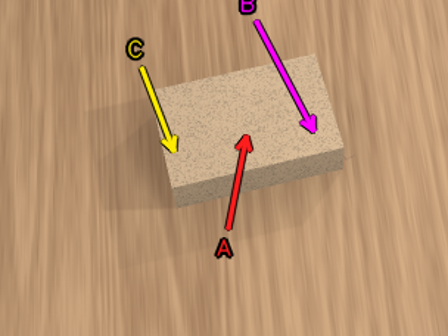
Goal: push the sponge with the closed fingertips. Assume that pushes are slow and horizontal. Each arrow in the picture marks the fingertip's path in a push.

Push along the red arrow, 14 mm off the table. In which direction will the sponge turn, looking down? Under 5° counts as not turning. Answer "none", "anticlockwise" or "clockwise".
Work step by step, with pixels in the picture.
The push goes from (228, 228) to (246, 137).
In the picture, it goes mostly up.
The center of mass is at (246, 130).
The push's line passes through the center of mass.
Pushing up, through the center of mass, slides it with almost no turn.
Answer: none
